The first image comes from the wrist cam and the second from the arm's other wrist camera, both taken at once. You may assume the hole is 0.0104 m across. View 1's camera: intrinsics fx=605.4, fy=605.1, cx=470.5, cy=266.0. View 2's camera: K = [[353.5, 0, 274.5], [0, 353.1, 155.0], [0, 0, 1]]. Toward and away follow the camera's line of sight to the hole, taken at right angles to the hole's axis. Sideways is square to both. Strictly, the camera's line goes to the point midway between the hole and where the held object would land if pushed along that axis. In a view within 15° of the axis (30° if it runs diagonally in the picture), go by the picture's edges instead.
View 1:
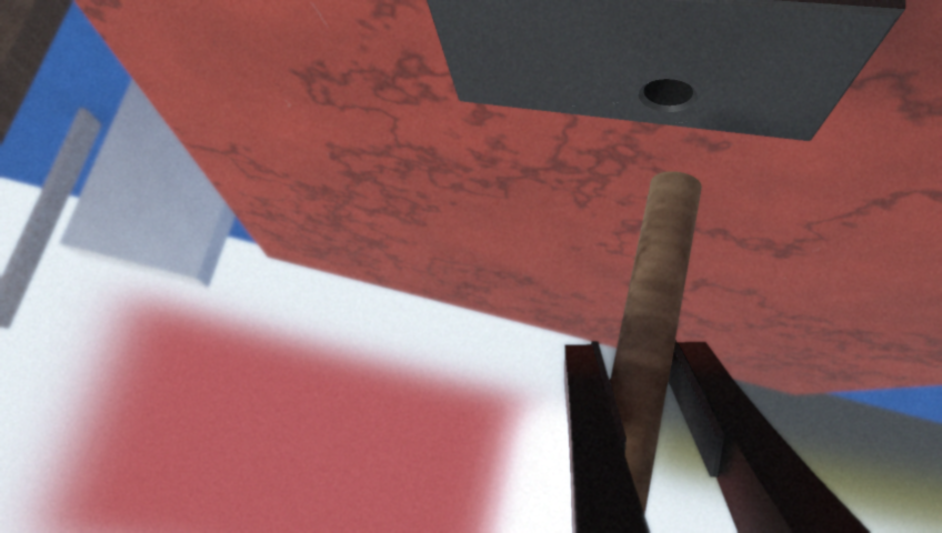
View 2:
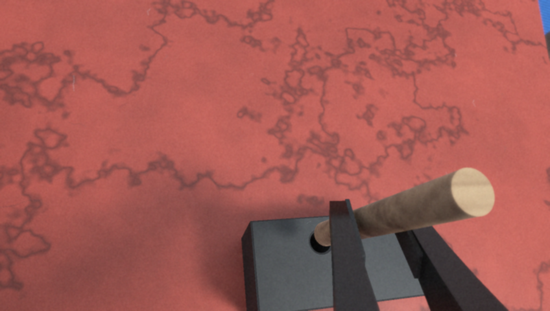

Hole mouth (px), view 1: (667, 96)
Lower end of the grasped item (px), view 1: (675, 185)
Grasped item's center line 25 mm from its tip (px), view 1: (655, 294)
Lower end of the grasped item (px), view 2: (325, 233)
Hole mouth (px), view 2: (321, 241)
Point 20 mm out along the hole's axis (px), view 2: (334, 233)
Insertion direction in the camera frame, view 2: [-0.18, 0.39, 0.90]
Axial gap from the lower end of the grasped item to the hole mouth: 21.0 mm
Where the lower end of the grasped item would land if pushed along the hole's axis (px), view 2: (311, 242)
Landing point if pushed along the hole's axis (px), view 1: (689, 98)
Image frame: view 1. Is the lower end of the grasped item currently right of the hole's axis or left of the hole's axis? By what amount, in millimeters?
Right, 4.6 mm
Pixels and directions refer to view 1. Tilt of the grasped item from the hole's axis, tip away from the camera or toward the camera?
Away
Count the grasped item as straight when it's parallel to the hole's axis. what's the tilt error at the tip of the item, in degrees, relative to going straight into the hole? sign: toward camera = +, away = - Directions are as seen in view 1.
-5°
